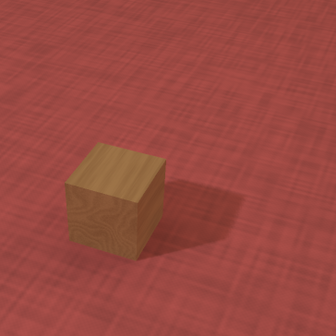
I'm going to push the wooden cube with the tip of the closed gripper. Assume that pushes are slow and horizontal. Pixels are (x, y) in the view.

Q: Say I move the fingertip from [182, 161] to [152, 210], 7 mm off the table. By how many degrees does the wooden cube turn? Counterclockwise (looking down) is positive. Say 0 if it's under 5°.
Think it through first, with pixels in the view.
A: In the view, it goes mostly down.
The center of mass is at [116, 200]. Projected to the push's height, it's at [116, 215].
The push's line passes right of the center of mass.
Pushing down, right of the center of mass, turns it clockwise.
Answer: -51
